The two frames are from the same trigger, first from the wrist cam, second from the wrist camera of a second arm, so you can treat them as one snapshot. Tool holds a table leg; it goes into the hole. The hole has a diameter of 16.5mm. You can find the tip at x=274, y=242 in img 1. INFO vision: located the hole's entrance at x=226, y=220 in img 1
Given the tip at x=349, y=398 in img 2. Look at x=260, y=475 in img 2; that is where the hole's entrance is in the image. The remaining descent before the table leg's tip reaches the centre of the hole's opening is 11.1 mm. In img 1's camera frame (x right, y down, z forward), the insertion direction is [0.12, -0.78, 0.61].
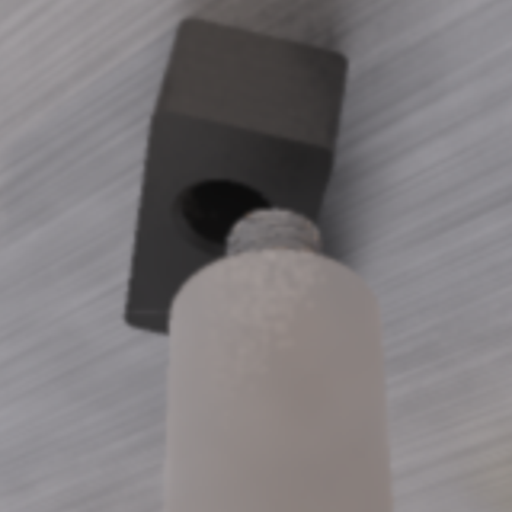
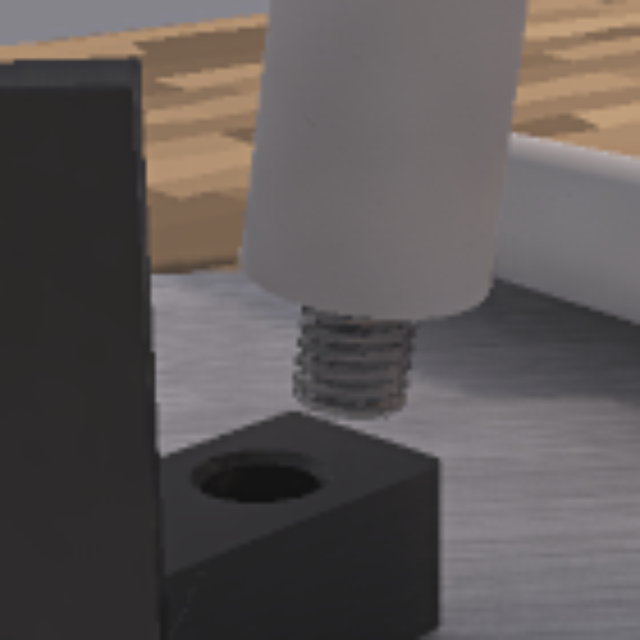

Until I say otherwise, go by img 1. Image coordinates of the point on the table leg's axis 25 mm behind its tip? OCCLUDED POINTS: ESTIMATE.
x=276, y=356
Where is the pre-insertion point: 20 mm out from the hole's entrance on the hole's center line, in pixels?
x=207, y=303
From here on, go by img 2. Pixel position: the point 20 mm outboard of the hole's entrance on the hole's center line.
x=256, y=337
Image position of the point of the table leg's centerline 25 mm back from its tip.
x=370, y=224
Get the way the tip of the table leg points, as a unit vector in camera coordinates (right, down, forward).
[-0.09, 0.90, 0.43]
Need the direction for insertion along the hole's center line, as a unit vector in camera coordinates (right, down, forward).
[0.03, 0.93, 0.37]
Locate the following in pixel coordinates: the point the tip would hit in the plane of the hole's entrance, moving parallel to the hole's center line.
x=349, y=474
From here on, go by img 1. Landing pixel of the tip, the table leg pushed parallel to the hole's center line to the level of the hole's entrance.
x=283, y=196
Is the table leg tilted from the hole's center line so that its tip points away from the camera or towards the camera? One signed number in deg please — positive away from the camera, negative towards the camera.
2
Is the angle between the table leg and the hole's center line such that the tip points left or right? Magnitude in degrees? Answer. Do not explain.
8° left
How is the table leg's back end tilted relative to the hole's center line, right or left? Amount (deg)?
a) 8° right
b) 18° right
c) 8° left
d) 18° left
a
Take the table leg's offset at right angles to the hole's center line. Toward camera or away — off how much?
8.5 mm toward the camera.
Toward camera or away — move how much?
8.5 mm away from the camera.
